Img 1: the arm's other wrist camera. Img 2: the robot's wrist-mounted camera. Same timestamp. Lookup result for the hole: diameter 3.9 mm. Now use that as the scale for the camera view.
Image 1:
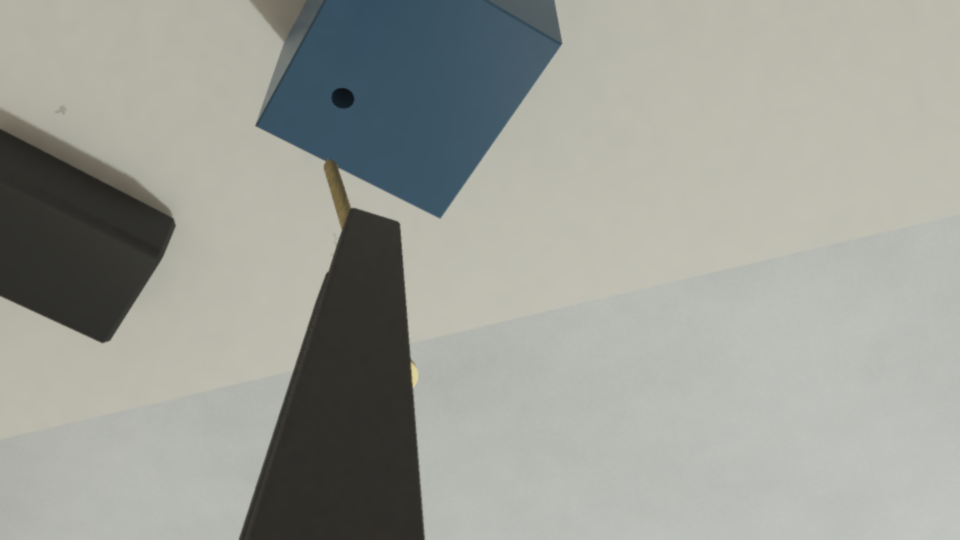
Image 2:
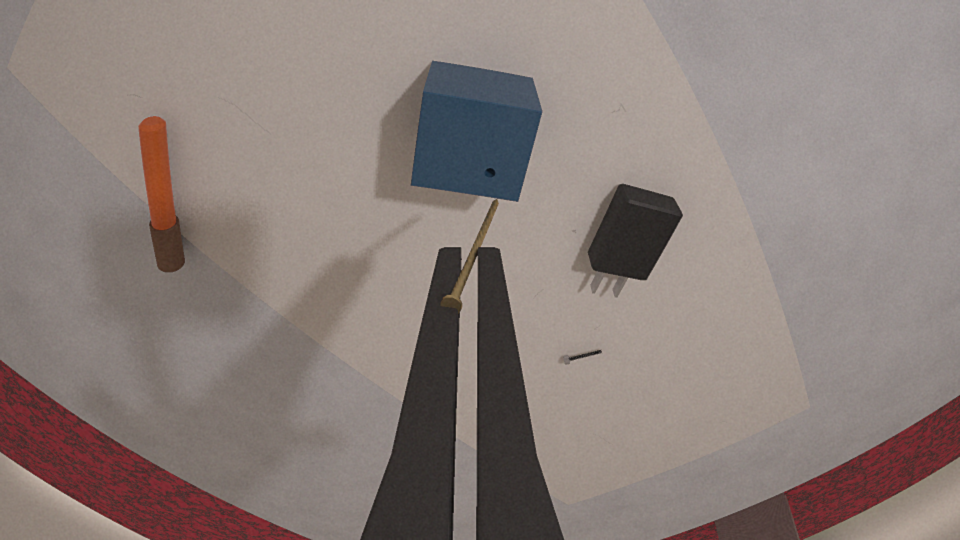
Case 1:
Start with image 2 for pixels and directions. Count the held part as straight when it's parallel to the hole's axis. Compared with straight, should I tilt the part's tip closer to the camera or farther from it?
Closer to the camera.

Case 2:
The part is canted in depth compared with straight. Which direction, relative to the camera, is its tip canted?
Away from the camera

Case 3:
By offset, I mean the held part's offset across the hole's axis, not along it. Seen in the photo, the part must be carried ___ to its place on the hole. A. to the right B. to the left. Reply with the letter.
B

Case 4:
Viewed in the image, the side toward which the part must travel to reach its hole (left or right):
Left
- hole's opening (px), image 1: (342, 98)
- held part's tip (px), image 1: (328, 159)
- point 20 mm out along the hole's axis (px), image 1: (330, 156)
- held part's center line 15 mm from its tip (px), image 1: (340, 197)
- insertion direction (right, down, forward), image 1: [-0.02, -0.57, 0.82]
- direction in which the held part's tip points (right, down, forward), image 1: [-0.24, -0.46, 0.86]
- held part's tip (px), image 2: (497, 199)
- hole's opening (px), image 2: (490, 172)
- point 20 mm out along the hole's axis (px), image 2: (491, 203)
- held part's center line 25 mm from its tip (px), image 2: (482, 232)
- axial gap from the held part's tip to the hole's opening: 17.5 mm
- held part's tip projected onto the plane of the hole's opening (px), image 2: (495, 173)
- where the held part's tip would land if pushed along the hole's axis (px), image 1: (338, 108)
